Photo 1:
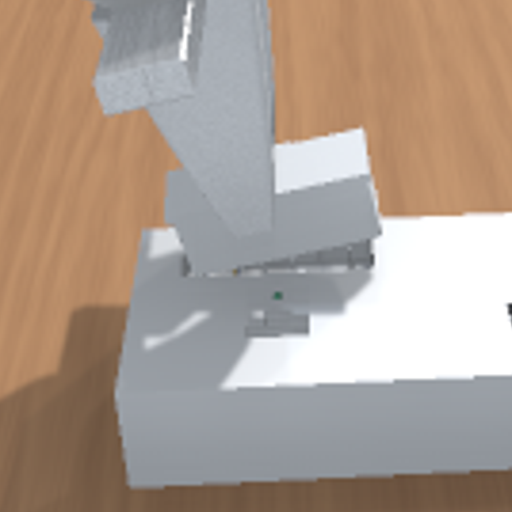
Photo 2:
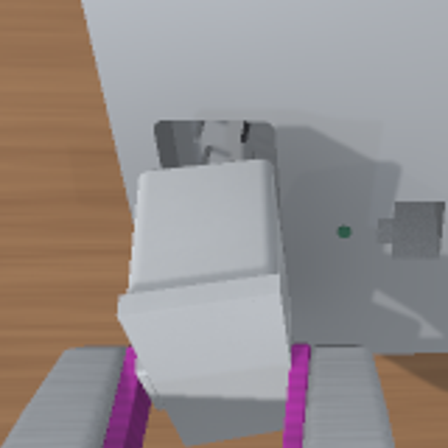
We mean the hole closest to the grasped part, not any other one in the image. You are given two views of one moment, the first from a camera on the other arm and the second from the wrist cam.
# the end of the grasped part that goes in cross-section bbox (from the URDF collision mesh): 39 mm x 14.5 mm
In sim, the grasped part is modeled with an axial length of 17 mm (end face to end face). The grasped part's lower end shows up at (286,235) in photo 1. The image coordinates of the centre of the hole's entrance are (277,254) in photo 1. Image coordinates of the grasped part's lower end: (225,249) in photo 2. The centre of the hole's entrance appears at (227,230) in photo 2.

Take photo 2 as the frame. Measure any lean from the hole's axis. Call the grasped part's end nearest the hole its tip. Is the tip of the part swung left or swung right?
It's swung left.
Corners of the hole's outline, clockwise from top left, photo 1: (184,239), (370,231), (375,268), (179,277)
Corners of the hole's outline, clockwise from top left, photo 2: (151,119), (274,121), (288,318), (189,318)
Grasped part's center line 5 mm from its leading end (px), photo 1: (280,217)
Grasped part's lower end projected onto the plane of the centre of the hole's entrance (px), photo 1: (287,255)
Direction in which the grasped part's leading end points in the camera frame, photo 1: [0.22, 0.71, 0.66]
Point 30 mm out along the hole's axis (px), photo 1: (269,123)

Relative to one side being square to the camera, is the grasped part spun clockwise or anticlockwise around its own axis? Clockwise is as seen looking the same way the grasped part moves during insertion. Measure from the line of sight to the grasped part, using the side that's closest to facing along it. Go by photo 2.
Anticlockwise

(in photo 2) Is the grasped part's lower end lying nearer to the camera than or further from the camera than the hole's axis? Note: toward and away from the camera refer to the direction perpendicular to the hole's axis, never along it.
Nearer
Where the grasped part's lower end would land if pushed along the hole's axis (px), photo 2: (232,220)

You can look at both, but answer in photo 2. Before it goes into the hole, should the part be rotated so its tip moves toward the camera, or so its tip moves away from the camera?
It should be rotated so its tip moves away from the camera.

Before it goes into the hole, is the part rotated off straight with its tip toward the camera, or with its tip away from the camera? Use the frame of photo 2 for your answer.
It's rotated with its tip toward the camera.

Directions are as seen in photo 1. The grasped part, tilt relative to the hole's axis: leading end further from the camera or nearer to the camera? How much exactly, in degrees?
Further, 8.6 degrees

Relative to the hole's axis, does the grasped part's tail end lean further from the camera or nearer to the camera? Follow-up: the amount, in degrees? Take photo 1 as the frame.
Nearer, 8.6 degrees

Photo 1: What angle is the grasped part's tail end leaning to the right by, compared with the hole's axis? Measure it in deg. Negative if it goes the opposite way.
-11.9

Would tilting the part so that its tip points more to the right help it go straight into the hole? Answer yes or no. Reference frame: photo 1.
no
